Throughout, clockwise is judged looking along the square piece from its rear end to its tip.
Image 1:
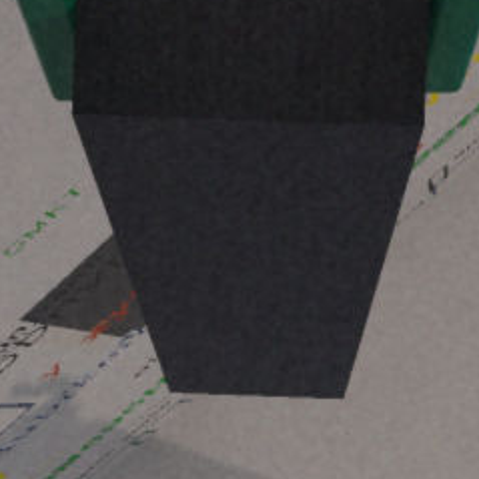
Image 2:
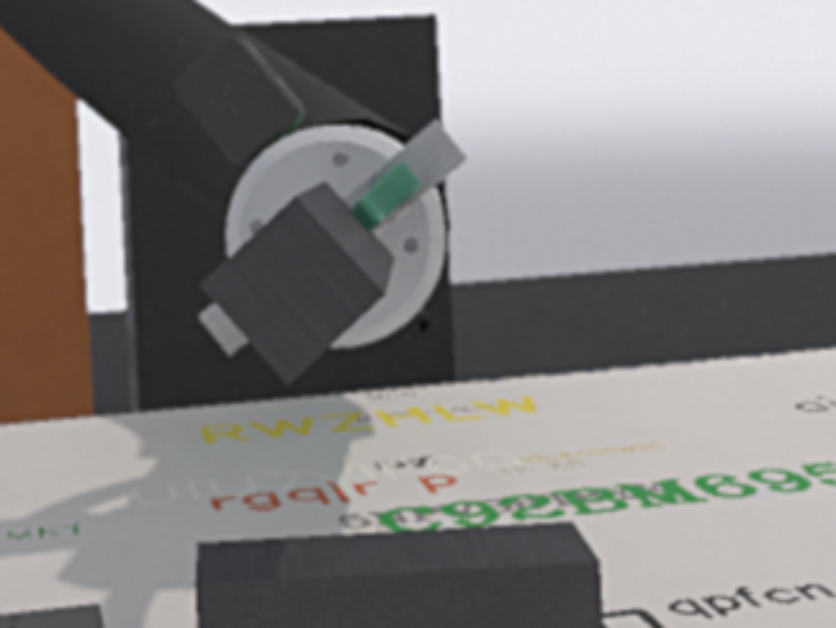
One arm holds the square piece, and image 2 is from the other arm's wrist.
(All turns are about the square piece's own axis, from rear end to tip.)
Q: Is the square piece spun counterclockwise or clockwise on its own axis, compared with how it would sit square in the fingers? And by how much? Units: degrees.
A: 3 degrees clockwise
